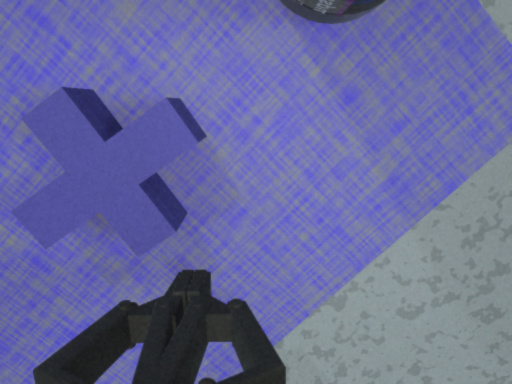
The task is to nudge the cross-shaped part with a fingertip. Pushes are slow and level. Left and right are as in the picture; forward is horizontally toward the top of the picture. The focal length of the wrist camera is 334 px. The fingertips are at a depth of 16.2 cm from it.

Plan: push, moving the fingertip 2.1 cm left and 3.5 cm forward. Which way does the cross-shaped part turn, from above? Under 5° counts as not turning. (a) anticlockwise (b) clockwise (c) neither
c

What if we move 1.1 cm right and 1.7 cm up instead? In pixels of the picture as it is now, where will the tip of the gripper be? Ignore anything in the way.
(212, 303)

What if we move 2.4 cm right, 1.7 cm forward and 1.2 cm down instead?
(245, 240)
